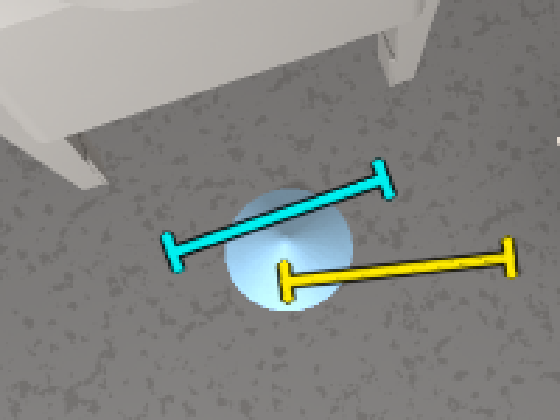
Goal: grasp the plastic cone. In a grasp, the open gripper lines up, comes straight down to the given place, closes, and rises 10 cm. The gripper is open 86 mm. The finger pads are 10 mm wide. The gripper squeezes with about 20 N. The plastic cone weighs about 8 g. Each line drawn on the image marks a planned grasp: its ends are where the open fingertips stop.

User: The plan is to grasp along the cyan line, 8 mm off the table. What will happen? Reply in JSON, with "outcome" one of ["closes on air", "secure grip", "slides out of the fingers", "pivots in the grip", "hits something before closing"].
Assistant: {"outcome": "slides out of the fingers"}
